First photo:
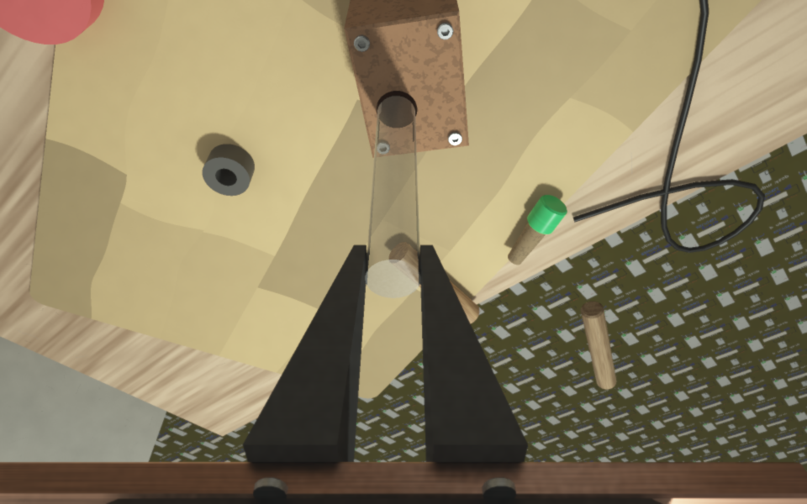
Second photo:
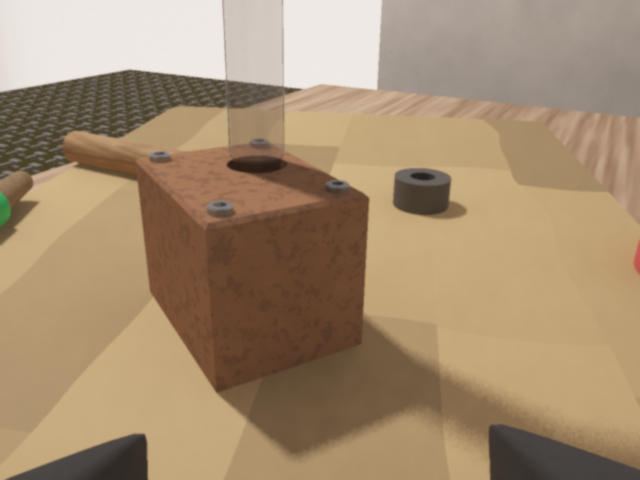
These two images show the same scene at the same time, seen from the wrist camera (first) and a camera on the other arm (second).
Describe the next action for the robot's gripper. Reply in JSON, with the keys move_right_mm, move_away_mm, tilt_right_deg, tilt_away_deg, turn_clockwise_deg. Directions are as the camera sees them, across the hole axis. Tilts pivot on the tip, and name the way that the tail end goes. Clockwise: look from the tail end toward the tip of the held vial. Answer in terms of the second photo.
{"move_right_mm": -0.1, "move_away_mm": 0.0, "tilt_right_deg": 0, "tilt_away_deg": 0, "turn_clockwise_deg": 0}
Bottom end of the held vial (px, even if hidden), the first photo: (396, 112)
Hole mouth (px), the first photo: (396, 109)
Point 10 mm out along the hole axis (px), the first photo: (396, 122)
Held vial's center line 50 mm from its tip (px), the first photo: (394, 188)
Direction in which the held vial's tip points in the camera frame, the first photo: [0.00, -0.69, 0.73]
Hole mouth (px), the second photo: (256, 163)
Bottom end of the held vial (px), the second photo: (257, 156)
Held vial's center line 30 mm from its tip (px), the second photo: (253, 39)
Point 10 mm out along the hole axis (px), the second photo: (255, 127)
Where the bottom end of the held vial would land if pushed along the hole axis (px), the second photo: (257, 163)
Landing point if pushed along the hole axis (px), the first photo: (396, 109)
